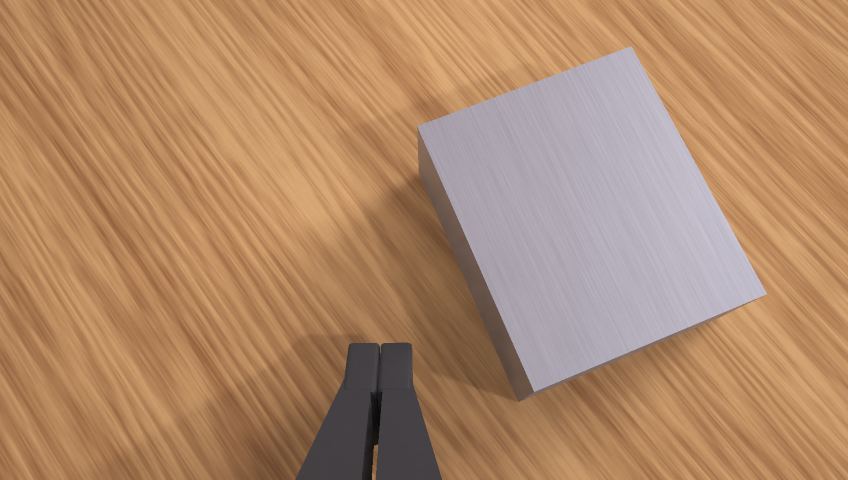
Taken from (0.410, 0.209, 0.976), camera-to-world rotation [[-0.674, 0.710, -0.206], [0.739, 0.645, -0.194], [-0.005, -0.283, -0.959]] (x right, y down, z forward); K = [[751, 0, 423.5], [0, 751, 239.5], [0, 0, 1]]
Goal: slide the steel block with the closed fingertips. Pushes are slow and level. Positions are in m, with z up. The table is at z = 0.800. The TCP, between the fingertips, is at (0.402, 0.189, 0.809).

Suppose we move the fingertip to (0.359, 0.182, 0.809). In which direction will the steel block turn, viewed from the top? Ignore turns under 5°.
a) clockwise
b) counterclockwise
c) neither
a

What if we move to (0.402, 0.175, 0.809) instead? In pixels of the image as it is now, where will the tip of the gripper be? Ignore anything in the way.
(337, 329)
